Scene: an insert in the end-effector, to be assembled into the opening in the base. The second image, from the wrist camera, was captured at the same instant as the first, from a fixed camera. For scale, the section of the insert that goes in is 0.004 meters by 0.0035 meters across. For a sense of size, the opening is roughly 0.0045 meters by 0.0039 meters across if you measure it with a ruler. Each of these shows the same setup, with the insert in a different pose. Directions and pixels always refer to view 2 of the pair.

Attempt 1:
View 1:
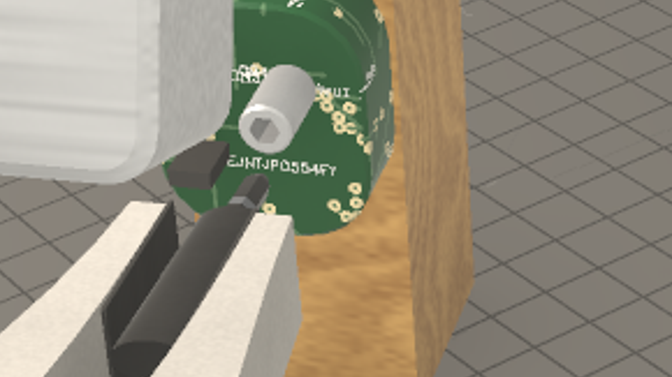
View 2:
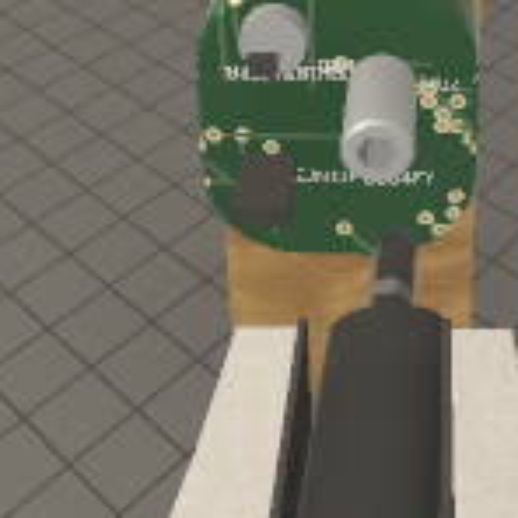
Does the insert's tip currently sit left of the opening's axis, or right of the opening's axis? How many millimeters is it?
right, 2.4 mm

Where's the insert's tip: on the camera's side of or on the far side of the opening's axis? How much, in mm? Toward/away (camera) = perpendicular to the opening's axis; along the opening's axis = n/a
far side, 1.8 mm

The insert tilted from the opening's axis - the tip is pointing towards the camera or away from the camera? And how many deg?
towards, 2°

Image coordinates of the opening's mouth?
(377, 153)

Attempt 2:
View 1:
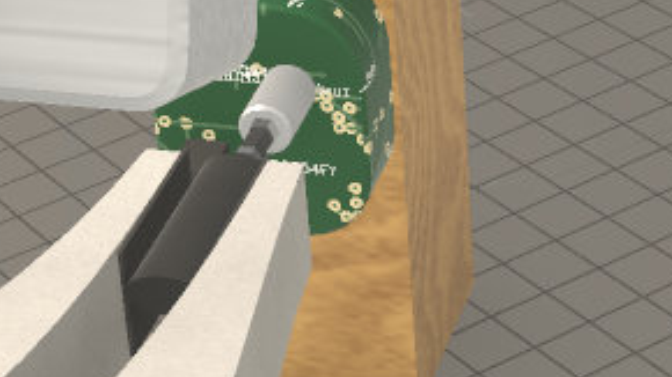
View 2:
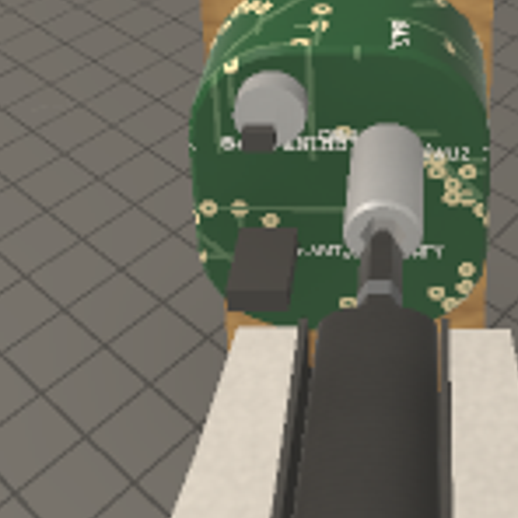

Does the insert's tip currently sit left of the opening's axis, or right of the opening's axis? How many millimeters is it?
0.0 mm

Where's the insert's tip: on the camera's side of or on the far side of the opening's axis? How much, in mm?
camera's side, 0.1 mm

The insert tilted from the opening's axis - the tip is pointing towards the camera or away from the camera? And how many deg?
0°

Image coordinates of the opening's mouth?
(382, 235)

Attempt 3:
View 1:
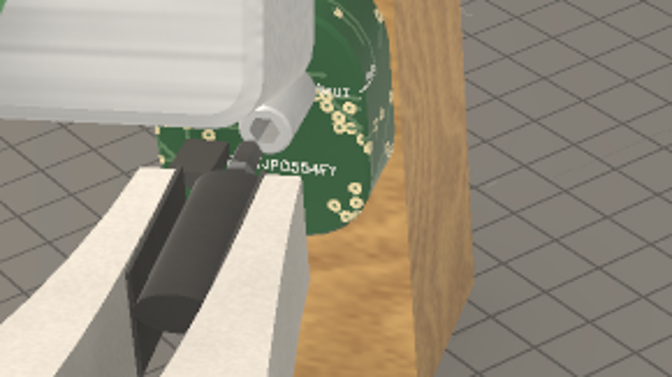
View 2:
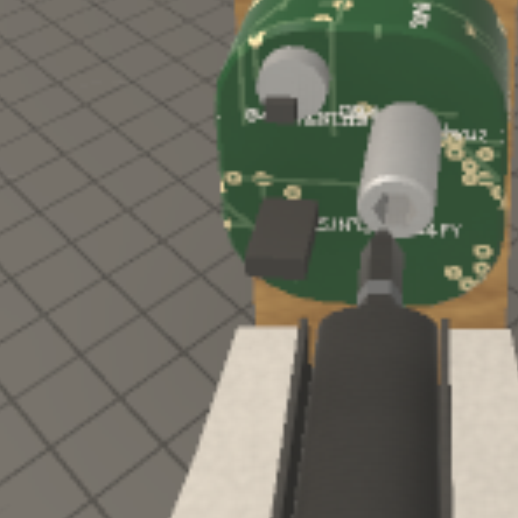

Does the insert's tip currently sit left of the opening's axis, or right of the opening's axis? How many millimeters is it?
left, 0.7 mm

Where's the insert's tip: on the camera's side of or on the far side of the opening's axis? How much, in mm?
far side, 0.8 mm

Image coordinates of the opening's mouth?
(395, 210)
